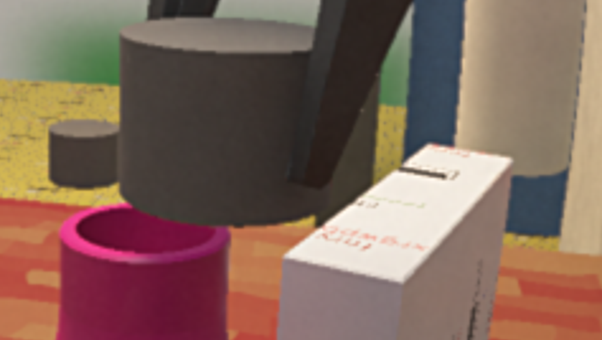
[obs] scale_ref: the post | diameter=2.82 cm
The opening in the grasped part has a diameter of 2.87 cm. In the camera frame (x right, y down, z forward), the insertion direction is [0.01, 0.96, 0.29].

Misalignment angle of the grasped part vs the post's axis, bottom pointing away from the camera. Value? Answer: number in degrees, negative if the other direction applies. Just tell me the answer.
0
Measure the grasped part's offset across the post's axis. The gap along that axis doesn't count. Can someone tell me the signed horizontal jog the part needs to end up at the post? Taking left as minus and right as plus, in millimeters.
-12.5 mm
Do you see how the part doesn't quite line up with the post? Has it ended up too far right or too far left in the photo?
It's ended up too far right.
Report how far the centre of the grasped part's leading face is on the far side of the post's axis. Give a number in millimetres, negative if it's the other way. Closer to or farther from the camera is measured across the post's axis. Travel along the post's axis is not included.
-7.2
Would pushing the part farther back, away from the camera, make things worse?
No
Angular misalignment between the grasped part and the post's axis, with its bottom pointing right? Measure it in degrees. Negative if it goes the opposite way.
0
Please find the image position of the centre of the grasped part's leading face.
[224, 192]
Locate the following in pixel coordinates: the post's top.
[145, 228]
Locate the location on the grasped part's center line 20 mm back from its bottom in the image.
[229, 64]
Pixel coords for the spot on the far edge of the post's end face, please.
[148, 202]
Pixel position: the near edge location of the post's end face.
[141, 258]
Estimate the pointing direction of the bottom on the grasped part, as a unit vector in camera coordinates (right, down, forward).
[0.01, 0.96, 0.29]
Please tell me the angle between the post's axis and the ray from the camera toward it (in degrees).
70 deg
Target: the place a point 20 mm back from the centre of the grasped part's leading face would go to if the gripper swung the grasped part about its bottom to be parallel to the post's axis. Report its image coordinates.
[229, 64]
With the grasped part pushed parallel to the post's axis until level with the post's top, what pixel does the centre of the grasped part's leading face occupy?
[222, 246]
